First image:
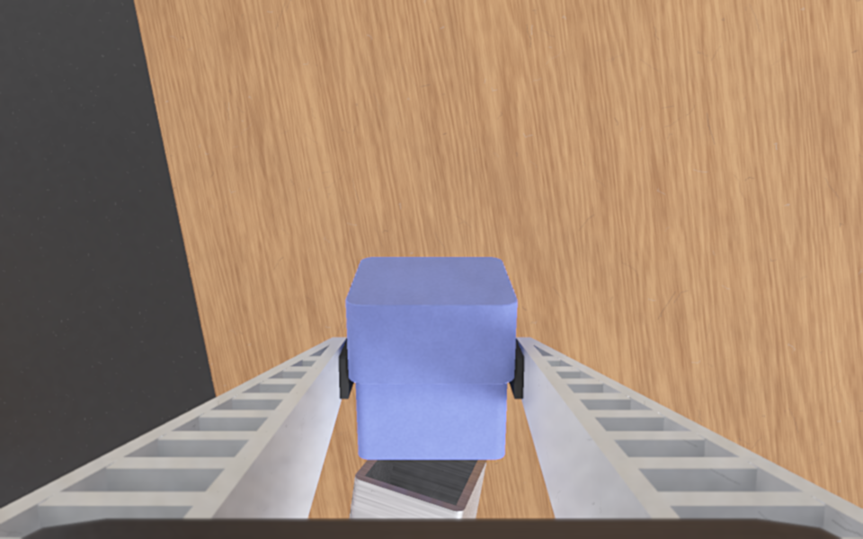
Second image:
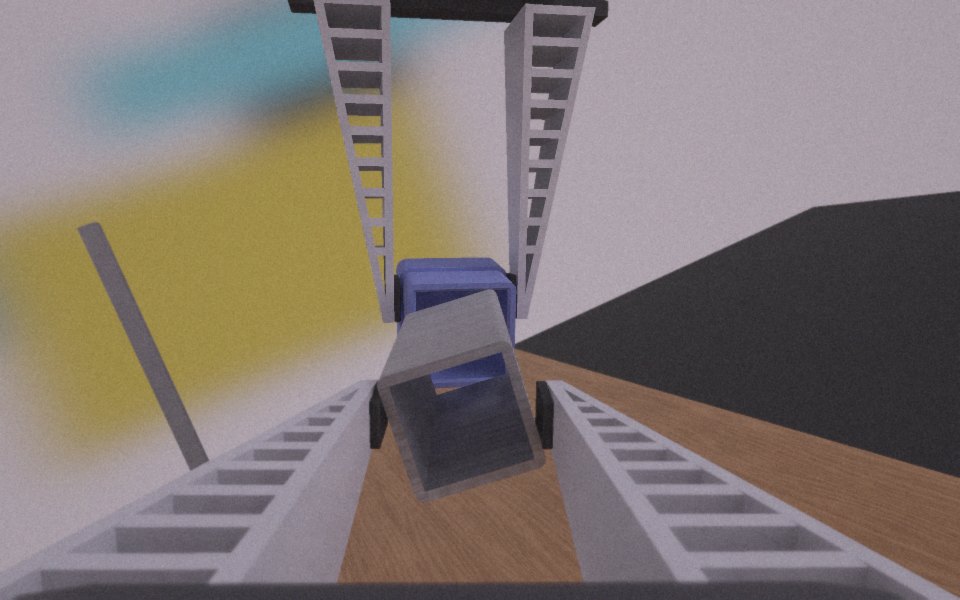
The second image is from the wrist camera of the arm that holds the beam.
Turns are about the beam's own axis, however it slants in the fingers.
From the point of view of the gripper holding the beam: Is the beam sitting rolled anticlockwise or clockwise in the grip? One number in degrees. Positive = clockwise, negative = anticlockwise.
-18
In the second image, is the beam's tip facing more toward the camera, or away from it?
Away
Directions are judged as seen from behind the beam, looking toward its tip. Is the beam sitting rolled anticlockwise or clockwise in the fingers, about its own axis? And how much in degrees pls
Anticlockwise, 18 degrees
